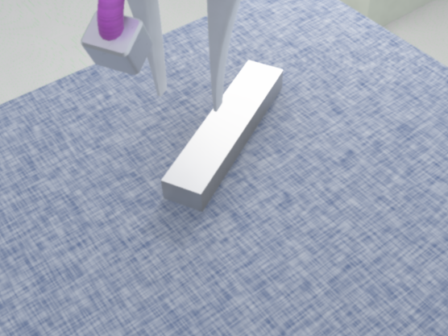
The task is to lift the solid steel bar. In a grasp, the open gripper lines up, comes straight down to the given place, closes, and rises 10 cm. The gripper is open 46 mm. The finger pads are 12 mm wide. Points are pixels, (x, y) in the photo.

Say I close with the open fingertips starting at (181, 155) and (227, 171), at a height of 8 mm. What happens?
It swings in the fingers, since they grip too far from its center of mass.
